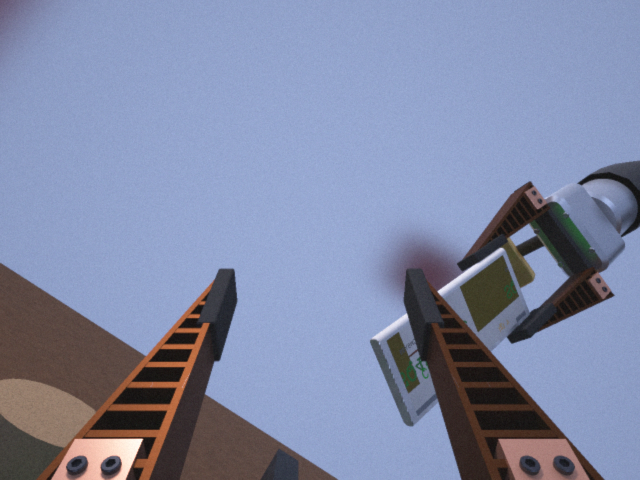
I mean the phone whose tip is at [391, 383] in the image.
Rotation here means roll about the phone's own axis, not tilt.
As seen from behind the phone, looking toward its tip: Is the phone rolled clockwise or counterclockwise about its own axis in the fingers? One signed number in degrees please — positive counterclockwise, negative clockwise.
+16

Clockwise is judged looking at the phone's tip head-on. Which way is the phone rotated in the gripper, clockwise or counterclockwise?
clockwise

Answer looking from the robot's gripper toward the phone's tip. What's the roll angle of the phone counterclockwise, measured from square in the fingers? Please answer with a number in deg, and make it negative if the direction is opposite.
+16
